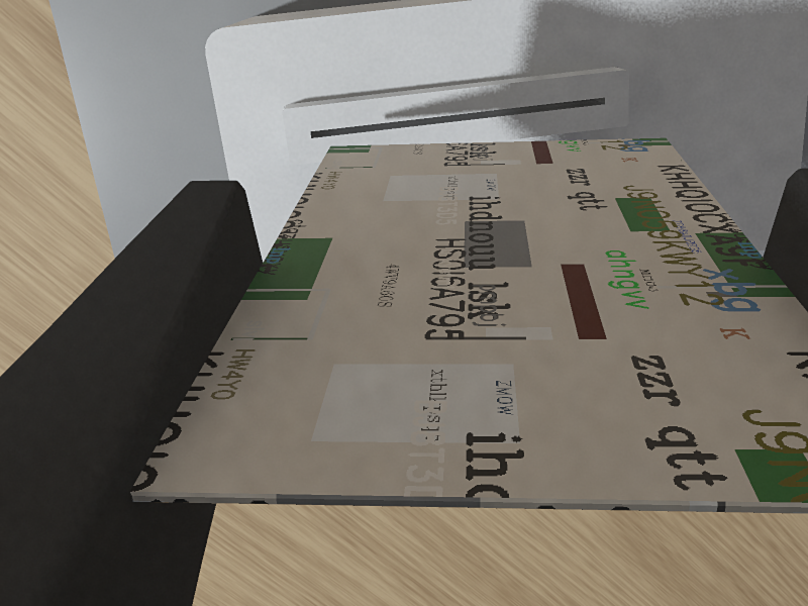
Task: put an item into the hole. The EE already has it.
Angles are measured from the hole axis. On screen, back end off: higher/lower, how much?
Lower, 5°
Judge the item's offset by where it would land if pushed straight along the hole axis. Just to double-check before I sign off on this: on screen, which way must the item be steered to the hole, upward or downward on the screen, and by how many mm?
Upward, 1.6 mm
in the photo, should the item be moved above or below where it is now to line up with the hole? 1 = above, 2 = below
1
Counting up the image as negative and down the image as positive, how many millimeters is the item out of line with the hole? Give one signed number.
+1.6 mm
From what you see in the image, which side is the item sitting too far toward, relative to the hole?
The right
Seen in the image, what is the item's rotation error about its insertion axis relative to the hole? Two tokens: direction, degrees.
clockwise 3
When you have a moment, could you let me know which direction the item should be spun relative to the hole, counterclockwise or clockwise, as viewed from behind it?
Counterclockwise
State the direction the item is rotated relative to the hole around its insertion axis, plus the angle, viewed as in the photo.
clockwise, 3°
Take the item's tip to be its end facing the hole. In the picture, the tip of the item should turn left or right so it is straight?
left
